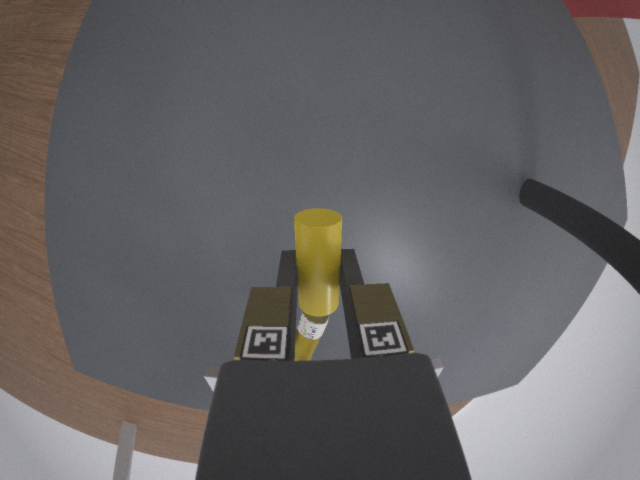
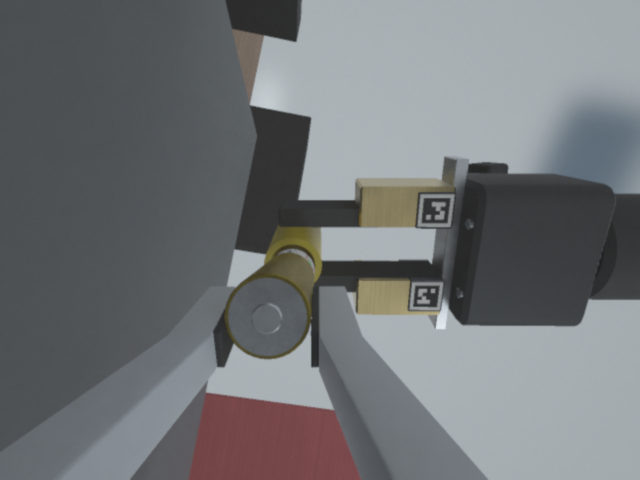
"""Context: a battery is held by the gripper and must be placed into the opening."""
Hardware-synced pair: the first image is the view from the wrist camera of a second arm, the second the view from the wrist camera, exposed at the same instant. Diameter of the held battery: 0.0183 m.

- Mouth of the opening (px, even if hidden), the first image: (318, 302)
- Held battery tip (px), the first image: (316, 314)
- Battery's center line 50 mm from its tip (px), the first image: (299, 356)
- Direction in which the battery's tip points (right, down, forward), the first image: [0.27, -0.86, -0.44]
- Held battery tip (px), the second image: (292, 271)
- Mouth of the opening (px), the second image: (292, 265)
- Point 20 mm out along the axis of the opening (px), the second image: (288, 286)
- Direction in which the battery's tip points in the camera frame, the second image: [0.00, -0.03, 1.00]
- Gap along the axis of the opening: 9.8 mm
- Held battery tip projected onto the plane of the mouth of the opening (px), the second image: (294, 261)
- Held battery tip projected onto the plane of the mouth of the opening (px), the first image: (316, 303)
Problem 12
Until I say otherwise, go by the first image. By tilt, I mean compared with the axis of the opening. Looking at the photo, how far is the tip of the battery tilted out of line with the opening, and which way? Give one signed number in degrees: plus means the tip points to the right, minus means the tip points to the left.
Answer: 16°
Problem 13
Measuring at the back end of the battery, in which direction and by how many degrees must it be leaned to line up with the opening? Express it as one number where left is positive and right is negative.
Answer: -16°
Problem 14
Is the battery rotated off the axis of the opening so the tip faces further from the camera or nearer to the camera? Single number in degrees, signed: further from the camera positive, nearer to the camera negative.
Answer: 1
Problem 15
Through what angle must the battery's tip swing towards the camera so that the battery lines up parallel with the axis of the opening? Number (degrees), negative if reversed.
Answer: 1
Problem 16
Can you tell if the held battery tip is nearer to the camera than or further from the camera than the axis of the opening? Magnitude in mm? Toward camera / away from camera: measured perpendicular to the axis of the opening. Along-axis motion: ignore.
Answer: Nearer, 0.6 mm
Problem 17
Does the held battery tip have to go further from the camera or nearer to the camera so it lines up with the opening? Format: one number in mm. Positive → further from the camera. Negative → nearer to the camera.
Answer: 0.6
